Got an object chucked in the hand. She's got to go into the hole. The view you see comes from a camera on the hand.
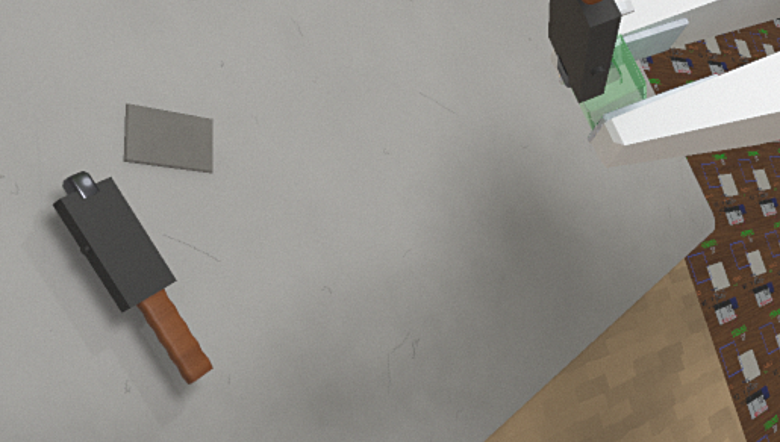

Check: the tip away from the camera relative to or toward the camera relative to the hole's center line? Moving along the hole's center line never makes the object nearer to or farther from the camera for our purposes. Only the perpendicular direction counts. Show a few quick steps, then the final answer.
Tip at [574, 73], hole at [603, 70]
Gap along the axis ≈ 11.5 mm
Pushed straight in, it lands at [579, 88]
Its miss has a component of 11.4 px toward the camera
Scale that way ≈ 4.03 px/mm
Offset = 11.4 / 4.03 = 2.8 mm
Answer: Toward
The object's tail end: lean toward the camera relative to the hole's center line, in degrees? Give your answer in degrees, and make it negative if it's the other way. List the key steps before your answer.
If it were straight, the object would be seen about 19° from end-on
It's seen about 21° from end-on
Its tail end leans 21 - 19 = 2° away from the camera, so its tip points toward the camera
Answer: -2
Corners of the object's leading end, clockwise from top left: [559, 67], [580, 59], [589, 79], [568, 87]
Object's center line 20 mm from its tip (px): [579, 37]
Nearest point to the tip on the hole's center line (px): [600, 55]
